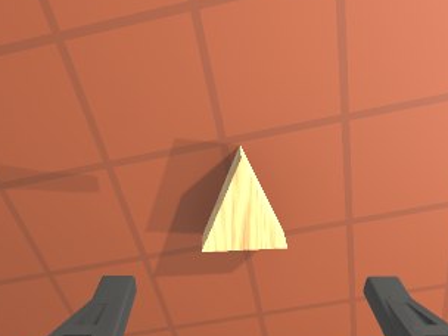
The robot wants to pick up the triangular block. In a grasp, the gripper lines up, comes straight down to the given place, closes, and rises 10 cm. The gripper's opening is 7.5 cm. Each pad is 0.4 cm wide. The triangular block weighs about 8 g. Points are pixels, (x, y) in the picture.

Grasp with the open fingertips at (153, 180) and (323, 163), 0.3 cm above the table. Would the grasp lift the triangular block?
Yes
